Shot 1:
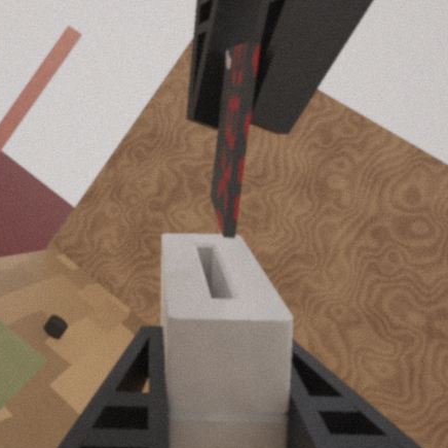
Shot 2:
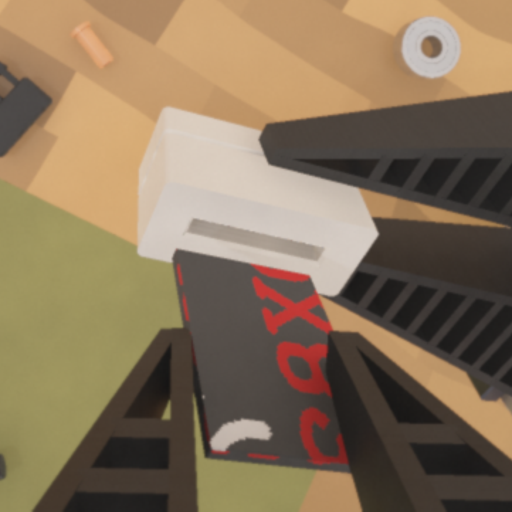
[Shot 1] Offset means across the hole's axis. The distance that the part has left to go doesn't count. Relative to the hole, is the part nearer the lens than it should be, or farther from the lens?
Farther
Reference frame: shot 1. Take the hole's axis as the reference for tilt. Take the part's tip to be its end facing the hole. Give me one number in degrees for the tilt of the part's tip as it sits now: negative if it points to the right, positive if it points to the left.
+5°
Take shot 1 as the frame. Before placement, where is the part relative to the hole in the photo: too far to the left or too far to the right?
It's too far to the right.
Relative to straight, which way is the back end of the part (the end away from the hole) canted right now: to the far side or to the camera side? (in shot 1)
Camera side
